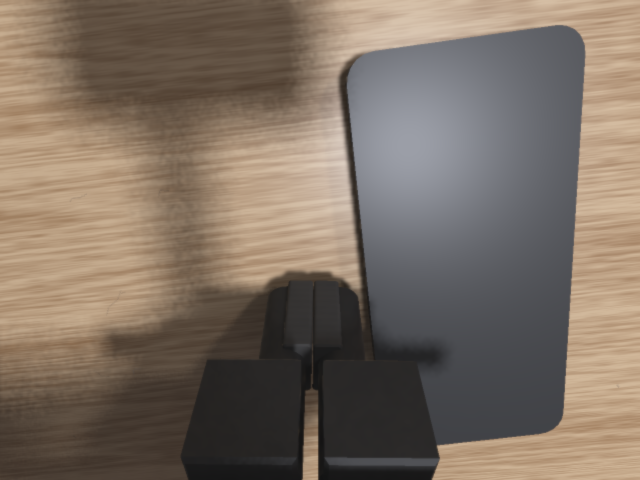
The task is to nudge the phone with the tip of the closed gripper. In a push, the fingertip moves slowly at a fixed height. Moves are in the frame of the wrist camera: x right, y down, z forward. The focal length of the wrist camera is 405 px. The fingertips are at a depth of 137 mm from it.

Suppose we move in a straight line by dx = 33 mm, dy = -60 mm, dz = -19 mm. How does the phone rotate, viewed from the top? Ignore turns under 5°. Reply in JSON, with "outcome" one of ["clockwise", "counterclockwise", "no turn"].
{"outcome": "clockwise"}
